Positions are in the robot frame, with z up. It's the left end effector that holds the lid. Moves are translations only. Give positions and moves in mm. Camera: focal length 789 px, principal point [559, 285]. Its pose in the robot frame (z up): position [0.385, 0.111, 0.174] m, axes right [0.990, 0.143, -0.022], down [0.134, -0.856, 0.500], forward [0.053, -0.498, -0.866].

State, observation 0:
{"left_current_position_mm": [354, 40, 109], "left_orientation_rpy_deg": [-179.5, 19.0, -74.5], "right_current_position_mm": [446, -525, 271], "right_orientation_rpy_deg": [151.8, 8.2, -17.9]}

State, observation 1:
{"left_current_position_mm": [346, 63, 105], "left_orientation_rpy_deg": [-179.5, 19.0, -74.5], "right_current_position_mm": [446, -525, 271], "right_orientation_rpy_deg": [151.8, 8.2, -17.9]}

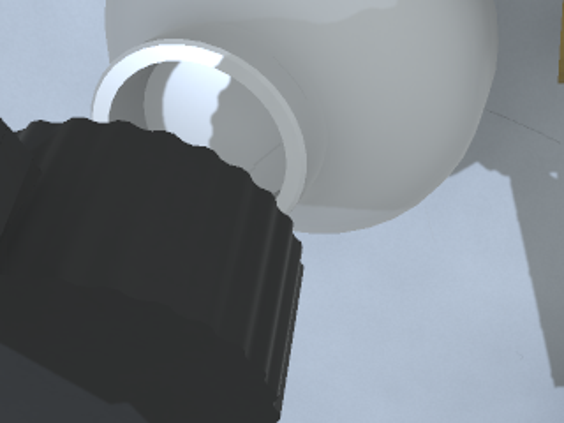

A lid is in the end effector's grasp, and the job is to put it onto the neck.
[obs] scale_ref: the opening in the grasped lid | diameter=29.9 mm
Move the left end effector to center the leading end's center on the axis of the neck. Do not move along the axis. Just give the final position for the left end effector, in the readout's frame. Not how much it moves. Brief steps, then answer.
Now at [346, 63, 105]
Move by [-4, 2, 0]
x: 346 - 4 = 342
y: 63 + 2 = 65
z: 105 + 0 = 105
=> [342, 65, 105]
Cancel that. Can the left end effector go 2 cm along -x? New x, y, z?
[326, 63, 105]
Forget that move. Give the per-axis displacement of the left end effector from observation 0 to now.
[-8, 23, -4]
